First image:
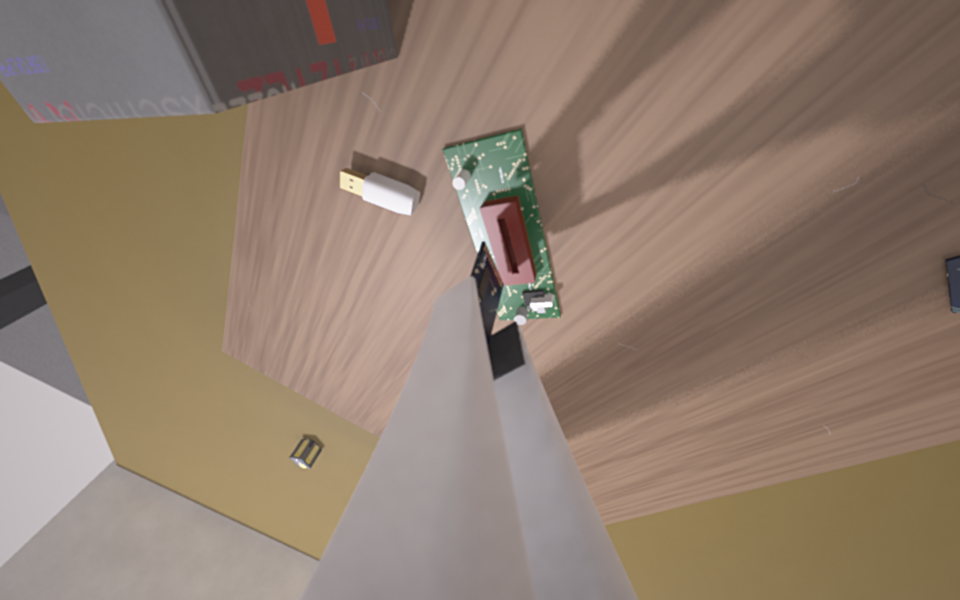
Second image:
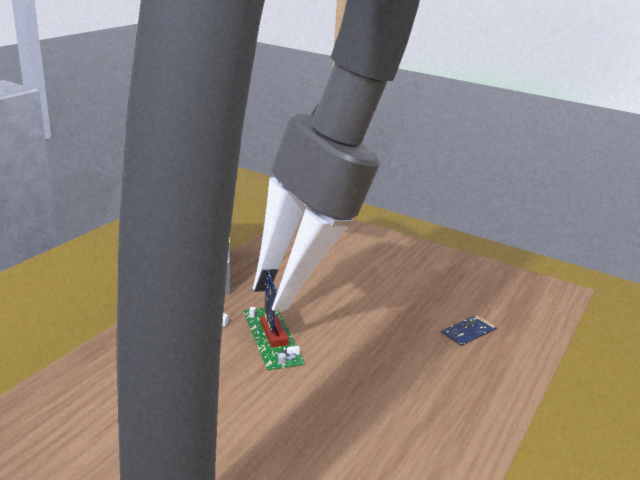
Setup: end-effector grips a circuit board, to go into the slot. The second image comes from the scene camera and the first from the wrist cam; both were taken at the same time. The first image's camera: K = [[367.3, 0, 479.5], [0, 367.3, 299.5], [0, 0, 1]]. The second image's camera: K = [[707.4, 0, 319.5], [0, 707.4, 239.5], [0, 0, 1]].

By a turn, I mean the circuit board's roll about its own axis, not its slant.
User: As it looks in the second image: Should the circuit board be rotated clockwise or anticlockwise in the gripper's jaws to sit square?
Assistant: Anticlockwise
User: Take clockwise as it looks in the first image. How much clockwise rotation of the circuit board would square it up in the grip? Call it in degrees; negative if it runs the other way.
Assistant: -17
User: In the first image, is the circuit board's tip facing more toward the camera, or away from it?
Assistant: Away
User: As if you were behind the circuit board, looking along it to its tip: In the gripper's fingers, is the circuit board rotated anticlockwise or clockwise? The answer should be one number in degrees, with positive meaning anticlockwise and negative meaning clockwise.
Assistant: -17
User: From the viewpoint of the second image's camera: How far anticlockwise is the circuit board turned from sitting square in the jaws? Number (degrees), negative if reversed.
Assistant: -17
